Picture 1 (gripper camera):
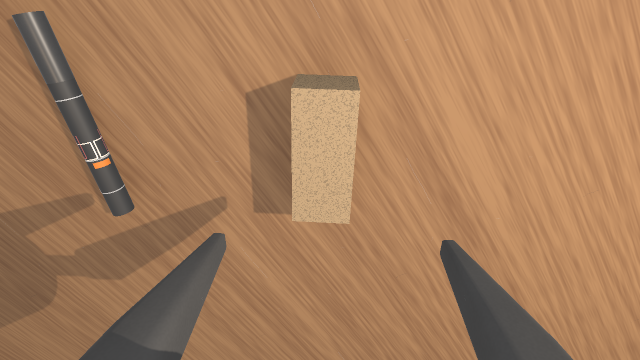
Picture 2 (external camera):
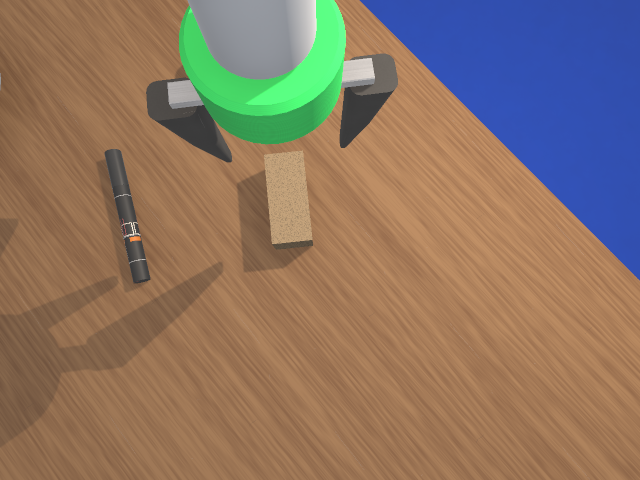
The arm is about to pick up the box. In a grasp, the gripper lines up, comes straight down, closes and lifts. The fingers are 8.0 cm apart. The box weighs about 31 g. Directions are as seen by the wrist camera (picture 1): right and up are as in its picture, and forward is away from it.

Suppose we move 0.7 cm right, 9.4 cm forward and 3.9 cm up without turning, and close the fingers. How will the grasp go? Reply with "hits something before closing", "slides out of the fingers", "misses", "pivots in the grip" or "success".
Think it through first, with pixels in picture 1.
Open fingertips: [275, 153] and [402, 156]
Their height above the table: 2.6 cm
Way in: clear.
The fingers overlap it by 1.1 cm from their tips.
Width at the pads: 3.8 cm
Once gripped, the pads press on it head-on.
Weight: about 31 g
Center of mass: [323, 150], 0.2 cm horizontally from the middle of where it's gripped
The pads can hold that.
Answer: success

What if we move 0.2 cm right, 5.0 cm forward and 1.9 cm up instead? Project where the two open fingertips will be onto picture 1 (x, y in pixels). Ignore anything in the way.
[254, 187] and [411, 190]

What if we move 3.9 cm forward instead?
[246, 226] and [413, 231]
